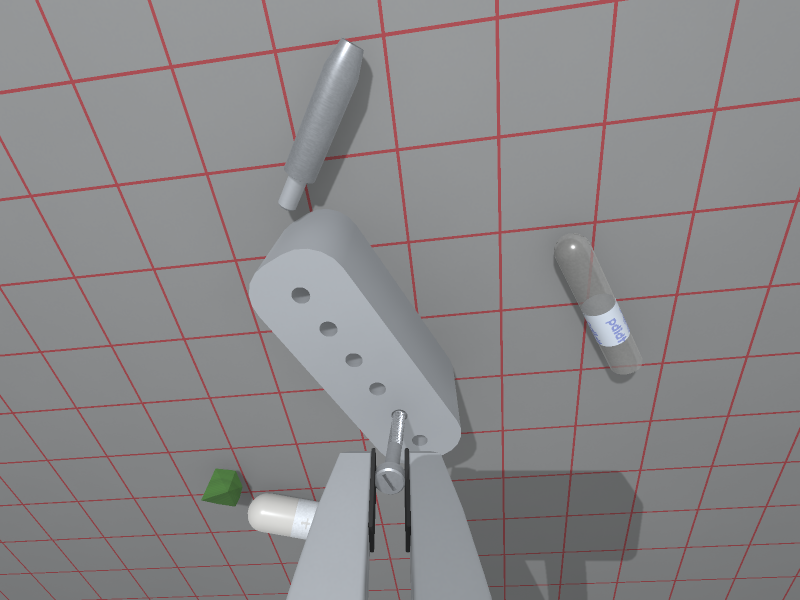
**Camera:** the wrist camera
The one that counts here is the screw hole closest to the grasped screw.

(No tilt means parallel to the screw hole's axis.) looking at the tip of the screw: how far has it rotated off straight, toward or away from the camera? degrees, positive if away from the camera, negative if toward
+12°
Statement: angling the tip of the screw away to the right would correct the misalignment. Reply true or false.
false
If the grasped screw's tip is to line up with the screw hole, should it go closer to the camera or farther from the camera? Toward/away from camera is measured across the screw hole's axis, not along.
Farther
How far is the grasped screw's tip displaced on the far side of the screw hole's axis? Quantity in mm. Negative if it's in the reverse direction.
-1.5
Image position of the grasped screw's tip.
[399, 416]
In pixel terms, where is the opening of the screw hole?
[399, 415]
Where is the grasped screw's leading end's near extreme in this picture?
[399, 410]
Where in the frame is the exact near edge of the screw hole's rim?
[399, 409]
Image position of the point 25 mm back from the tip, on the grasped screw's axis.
[391, 471]
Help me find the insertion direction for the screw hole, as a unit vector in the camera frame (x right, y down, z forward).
[0.04, -0.49, 0.87]
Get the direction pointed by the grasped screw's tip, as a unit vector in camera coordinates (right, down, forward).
[0.09, -0.30, 0.95]
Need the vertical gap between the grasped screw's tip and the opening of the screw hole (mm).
1.7 mm
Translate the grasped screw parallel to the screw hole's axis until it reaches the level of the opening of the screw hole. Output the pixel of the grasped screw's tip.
[399, 412]
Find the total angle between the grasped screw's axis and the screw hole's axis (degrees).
13°
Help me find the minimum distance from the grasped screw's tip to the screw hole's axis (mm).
1.5 mm
